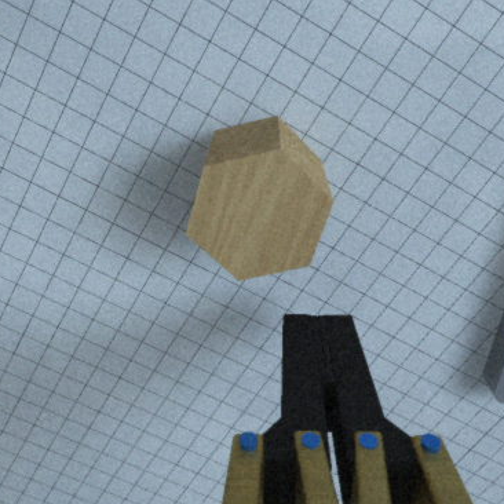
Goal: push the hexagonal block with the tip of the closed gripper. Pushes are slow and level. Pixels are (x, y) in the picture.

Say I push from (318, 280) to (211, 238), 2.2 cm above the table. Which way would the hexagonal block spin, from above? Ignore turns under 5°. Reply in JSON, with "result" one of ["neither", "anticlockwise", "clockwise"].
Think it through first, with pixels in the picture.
In the picture, it goes mostly left.
The center of mass is at (259, 194). Projected to the push's height, it's at (258, 198).
The push's line passes below the center of mass.
Pushing left, below the center of mass, turns it clockwise.
Answer: {"result": "clockwise"}
